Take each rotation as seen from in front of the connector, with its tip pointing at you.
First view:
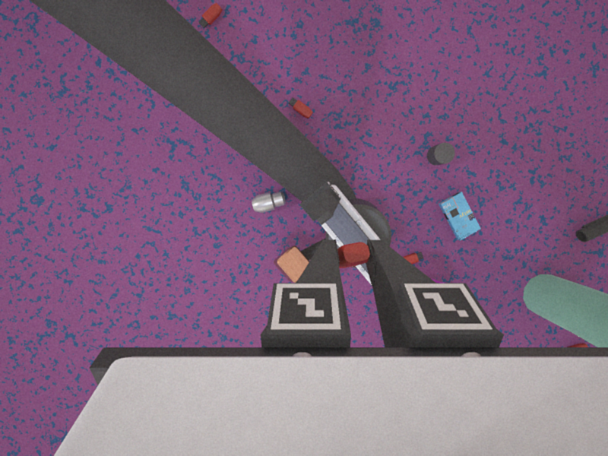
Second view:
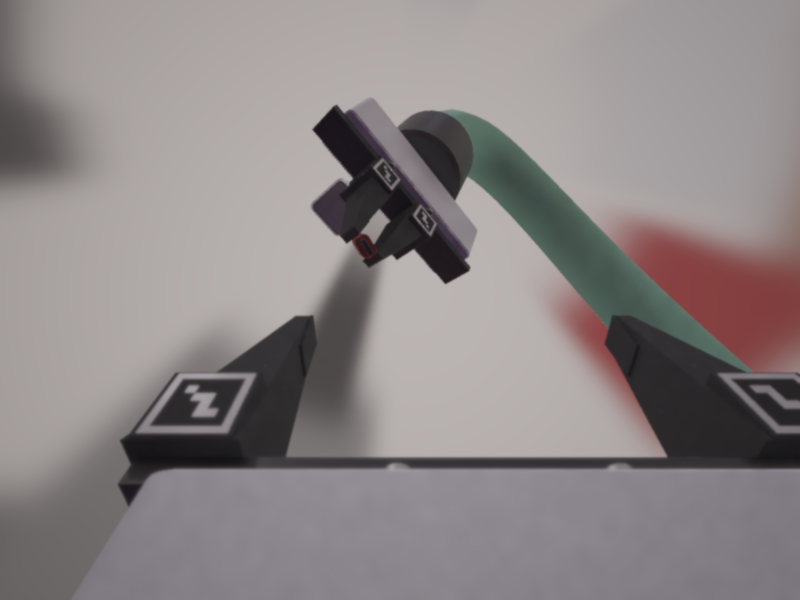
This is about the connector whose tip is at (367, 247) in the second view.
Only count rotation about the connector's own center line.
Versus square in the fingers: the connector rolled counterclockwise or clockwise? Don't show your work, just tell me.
Clockwise

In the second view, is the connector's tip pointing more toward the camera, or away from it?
Toward

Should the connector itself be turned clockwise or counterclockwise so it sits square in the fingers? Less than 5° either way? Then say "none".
Counterclockwise
